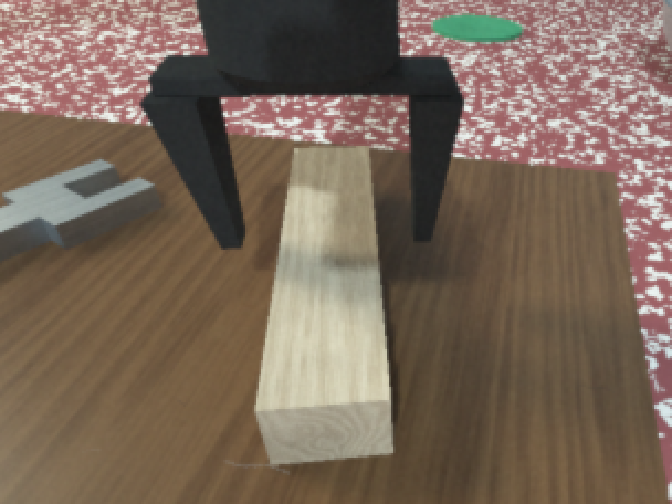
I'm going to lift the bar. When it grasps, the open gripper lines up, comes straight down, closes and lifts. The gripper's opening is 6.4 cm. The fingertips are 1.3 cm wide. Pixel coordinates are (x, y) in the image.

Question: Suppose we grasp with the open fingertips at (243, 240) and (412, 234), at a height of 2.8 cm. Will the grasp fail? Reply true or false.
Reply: true
